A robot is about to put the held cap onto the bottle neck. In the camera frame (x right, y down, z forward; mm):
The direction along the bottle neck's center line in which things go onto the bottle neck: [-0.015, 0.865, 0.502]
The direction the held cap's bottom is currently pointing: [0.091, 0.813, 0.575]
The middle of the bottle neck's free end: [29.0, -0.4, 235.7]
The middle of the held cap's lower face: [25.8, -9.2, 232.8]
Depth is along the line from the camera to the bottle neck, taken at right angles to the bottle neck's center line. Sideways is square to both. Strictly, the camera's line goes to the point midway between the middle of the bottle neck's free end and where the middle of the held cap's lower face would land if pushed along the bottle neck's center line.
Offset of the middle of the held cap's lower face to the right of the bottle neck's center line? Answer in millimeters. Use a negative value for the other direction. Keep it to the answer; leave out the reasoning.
-4
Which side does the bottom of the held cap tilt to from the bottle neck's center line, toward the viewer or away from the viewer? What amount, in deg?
6 degrees away
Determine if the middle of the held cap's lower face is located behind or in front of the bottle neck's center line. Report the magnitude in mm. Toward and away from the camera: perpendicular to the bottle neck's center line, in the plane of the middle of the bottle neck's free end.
1 mm behind
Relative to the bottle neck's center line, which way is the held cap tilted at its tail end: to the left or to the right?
left
